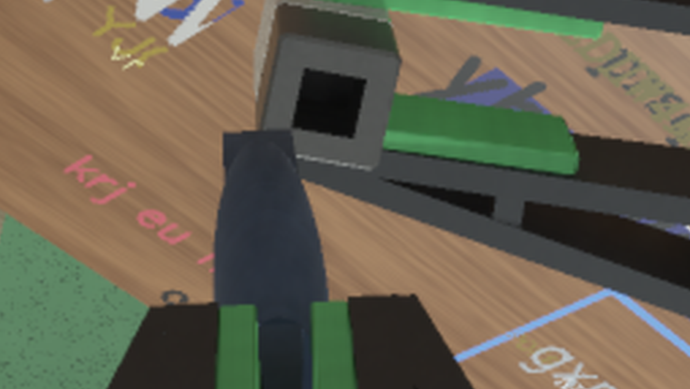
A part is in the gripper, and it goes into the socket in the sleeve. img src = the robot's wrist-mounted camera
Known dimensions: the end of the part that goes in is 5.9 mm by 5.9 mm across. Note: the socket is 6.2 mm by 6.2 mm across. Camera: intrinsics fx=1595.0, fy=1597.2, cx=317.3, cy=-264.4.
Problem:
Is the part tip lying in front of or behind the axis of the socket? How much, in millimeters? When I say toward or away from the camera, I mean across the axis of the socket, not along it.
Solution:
In front, 1.9 mm
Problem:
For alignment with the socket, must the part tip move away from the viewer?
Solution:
Yes
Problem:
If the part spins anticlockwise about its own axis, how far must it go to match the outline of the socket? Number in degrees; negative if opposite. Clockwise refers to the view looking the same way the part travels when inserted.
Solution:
-13
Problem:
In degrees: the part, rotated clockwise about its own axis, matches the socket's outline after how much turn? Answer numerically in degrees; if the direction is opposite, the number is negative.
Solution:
13
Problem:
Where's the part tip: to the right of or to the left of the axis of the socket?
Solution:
Left
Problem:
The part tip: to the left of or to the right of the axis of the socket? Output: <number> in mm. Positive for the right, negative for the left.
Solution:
-6.8
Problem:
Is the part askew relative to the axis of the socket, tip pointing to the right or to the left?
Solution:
Left
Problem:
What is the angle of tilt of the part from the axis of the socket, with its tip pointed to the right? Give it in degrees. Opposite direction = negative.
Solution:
-2
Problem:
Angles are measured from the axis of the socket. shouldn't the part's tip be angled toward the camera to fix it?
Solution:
yes
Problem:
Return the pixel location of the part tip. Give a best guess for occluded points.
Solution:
(257, 162)
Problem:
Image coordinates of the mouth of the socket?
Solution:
(328, 103)
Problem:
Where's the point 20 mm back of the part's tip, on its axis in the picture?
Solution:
(268, 268)
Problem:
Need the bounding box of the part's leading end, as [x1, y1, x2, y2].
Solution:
[222, 127, 293, 197]
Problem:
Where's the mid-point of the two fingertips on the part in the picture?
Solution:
(285, 380)
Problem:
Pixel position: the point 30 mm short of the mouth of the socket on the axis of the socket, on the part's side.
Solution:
(350, 257)
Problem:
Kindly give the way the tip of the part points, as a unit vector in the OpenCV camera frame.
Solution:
[-0.07, -0.13, 0.99]
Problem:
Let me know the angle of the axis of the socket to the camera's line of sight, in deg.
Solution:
23°
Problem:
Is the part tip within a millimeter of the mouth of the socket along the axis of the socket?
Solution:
No
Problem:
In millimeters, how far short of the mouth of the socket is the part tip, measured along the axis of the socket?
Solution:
15.7 mm
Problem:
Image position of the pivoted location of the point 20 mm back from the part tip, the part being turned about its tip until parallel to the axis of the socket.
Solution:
(261, 279)
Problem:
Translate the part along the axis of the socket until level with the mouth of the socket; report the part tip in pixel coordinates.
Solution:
(255, 91)
